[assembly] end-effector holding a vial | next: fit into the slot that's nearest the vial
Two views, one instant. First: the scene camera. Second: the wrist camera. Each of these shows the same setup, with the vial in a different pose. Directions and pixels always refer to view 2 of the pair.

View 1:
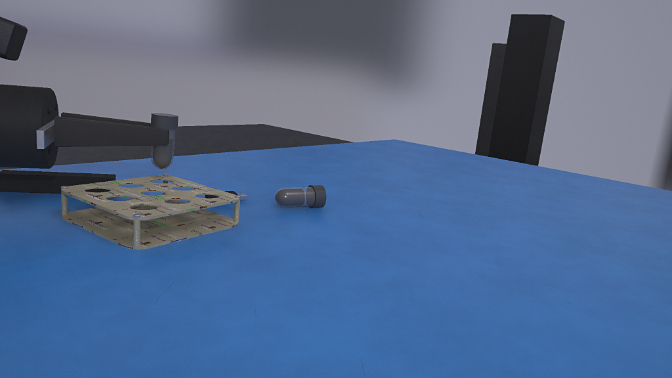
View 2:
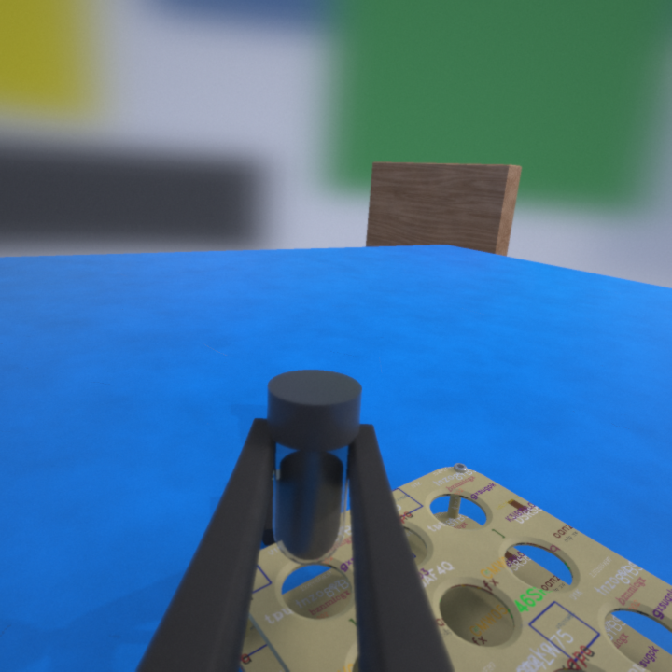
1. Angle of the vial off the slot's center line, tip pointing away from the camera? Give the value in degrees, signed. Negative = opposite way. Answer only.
-2.0
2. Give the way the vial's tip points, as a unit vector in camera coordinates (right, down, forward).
[-0.05, 0.96, 0.26]

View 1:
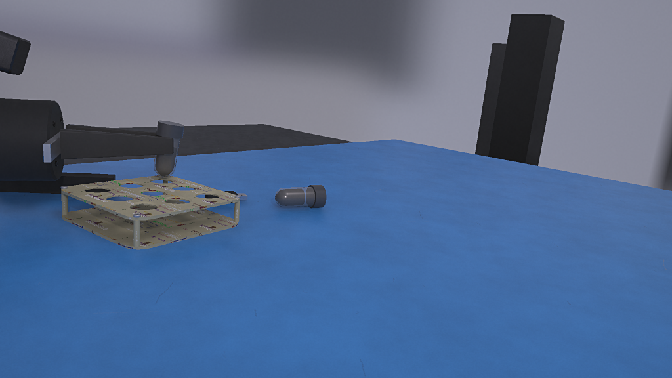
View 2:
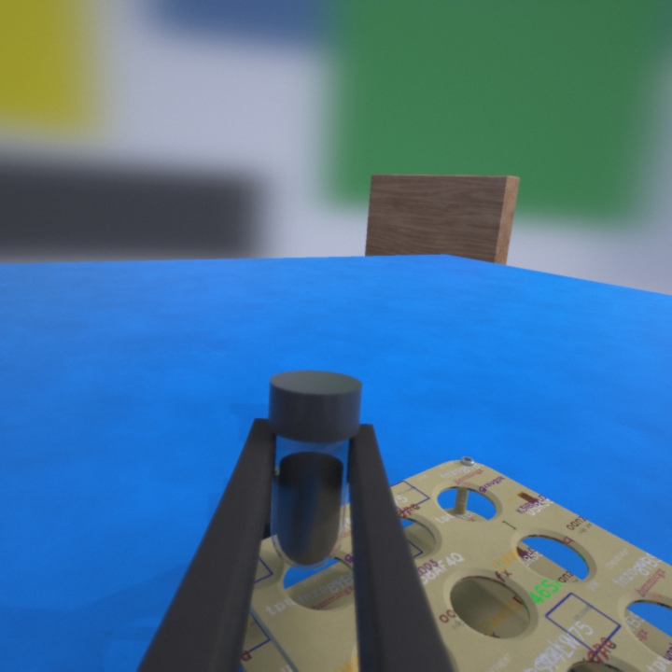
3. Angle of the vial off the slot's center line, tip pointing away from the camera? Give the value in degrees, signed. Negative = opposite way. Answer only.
-7.0
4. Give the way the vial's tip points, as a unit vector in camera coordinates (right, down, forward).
[-0.06, 0.99, 0.15]

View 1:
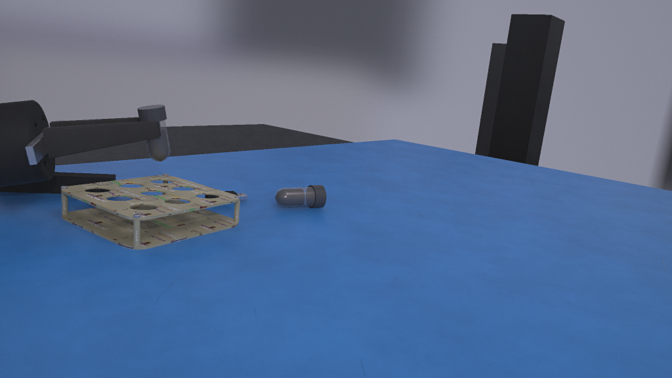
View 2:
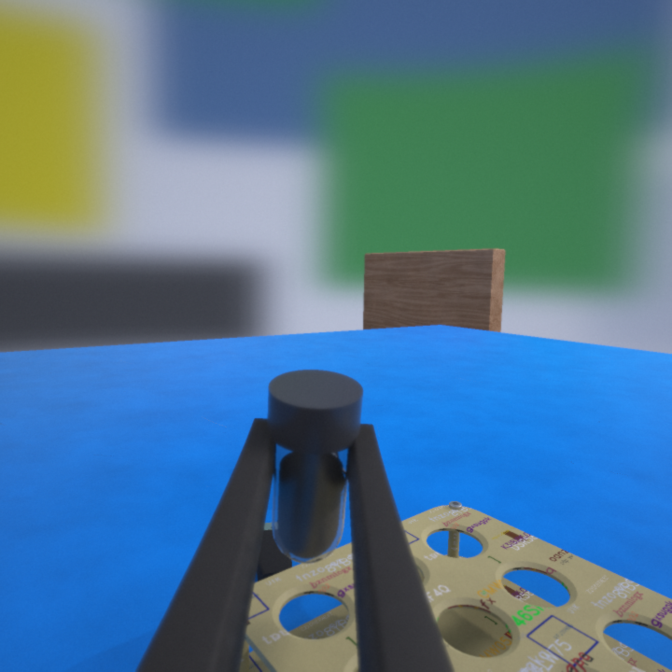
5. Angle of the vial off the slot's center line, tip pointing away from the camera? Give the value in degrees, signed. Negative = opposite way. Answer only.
10.8
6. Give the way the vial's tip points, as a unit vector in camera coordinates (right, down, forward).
[-0.07, 0.95, 0.29]

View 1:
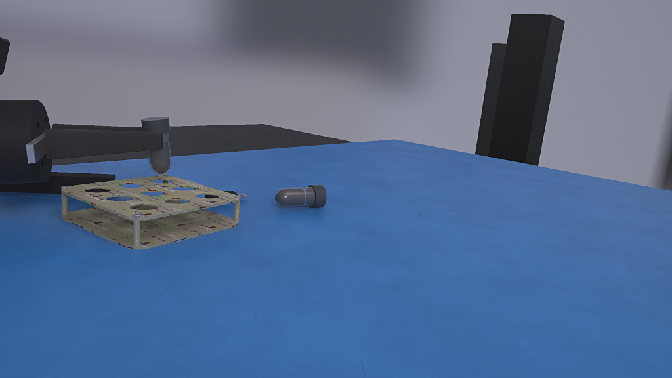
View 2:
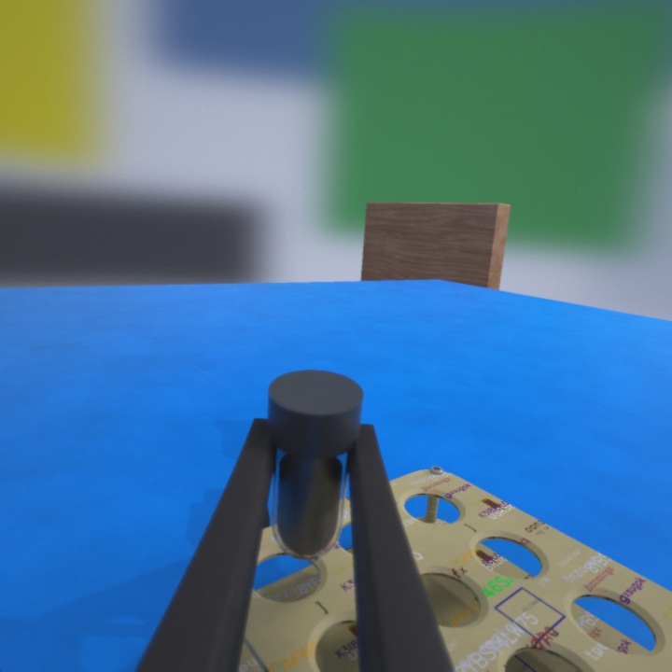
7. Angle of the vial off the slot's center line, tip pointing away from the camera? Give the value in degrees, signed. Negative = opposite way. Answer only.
8.0
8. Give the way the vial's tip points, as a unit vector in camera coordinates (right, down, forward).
[-0.08, 0.94, 0.35]

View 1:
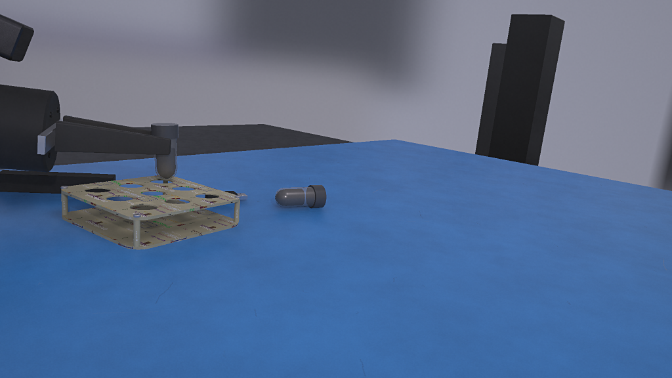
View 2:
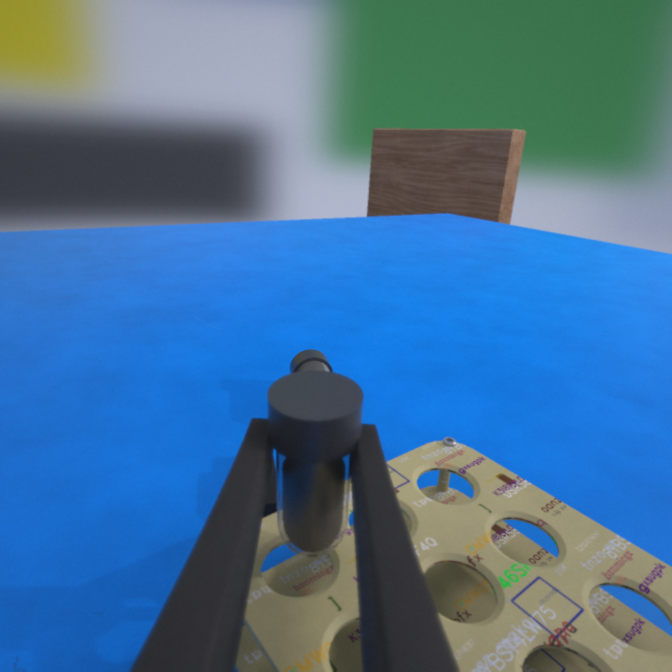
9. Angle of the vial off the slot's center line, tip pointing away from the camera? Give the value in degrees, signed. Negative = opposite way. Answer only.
3.3
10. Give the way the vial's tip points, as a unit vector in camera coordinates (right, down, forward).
[-0.04, 0.92, 0.40]

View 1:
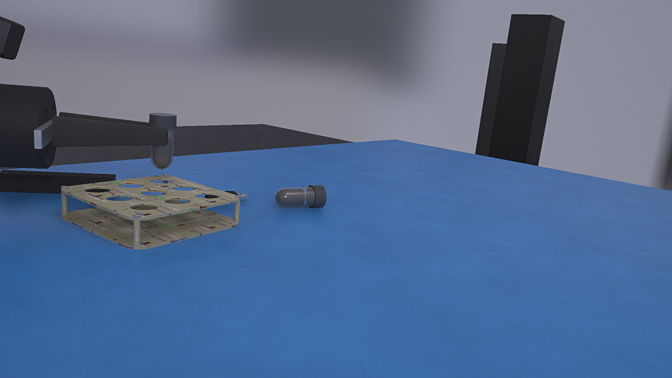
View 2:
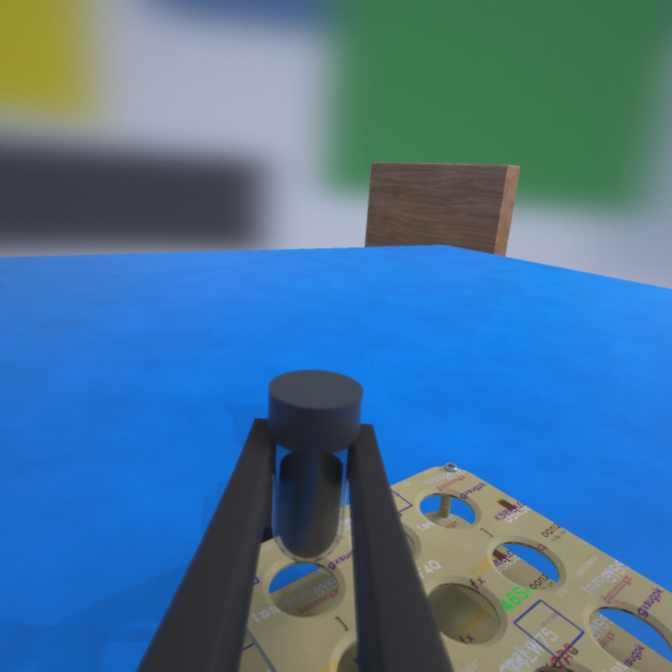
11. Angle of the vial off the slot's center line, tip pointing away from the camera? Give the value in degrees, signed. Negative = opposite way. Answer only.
0.0
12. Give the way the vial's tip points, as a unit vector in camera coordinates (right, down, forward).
[-0.07, 0.95, 0.29]
